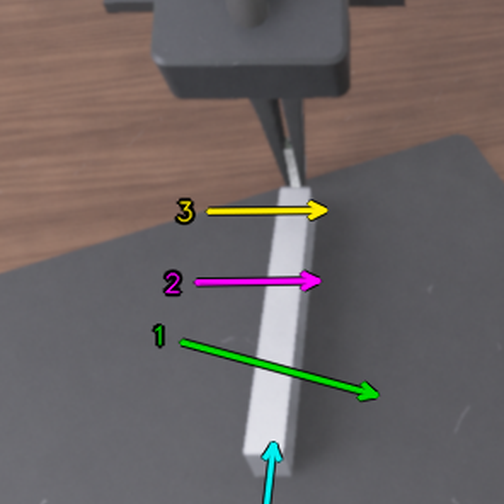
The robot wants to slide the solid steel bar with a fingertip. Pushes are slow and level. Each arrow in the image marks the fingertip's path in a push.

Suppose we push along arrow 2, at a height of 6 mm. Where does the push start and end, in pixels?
From (197, 282) to (317, 280)

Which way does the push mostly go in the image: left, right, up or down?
right

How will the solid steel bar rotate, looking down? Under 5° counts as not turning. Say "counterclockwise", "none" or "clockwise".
clockwise
